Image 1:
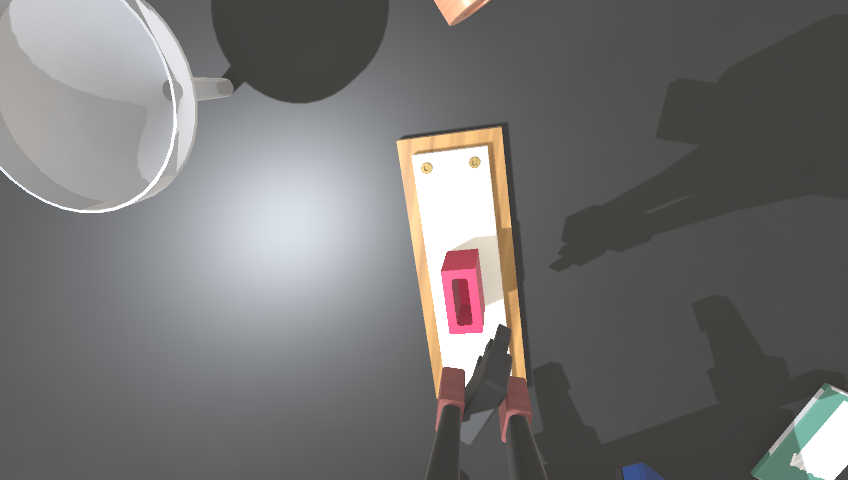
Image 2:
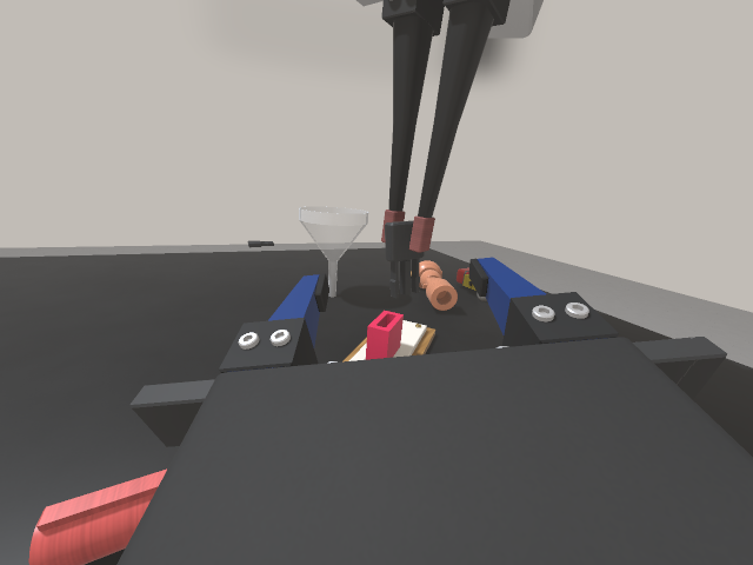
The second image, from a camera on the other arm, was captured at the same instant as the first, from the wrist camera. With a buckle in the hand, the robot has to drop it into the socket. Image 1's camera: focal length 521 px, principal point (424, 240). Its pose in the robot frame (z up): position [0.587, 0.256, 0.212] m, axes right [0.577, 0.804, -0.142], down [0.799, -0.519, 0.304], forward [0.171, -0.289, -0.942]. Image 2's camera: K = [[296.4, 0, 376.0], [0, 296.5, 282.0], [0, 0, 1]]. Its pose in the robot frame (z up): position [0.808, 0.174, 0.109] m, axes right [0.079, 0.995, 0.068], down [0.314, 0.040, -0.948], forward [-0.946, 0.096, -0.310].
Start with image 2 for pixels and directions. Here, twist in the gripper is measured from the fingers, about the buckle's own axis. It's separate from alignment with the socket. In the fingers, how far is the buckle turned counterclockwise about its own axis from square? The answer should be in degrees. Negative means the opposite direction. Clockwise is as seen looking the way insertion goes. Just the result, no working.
-19
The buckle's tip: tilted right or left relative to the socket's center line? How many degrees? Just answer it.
right, 6°
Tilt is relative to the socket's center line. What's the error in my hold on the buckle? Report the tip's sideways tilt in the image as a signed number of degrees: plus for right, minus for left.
6°
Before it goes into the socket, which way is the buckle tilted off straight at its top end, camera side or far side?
Far side
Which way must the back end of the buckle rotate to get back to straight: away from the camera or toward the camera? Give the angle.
Toward the camera, 2°
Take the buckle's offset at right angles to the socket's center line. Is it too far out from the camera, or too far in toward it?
Too far in toward the camera, 10.1 mm.
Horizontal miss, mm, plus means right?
9.2 mm
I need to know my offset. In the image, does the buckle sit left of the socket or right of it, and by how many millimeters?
Right of it, 9.2 mm
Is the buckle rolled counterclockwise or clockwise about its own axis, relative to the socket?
clockwise
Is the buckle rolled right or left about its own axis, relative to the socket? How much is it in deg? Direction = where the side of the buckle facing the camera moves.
left, 34°
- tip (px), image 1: (494, 344)
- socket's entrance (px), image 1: (462, 302)
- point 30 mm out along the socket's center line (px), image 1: (455, 341)
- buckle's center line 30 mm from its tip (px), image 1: (481, 396)
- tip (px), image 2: (405, 294)
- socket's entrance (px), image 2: (386, 320)
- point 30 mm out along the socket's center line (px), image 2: (390, 272)
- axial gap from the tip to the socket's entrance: 21.1 mm
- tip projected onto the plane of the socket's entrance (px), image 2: (401, 329)
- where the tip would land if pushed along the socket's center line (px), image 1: (495, 316)
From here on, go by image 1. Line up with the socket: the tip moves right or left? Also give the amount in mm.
left, 12.9 mm
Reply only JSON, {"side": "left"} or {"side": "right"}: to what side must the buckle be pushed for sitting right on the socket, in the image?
{"side": "left"}
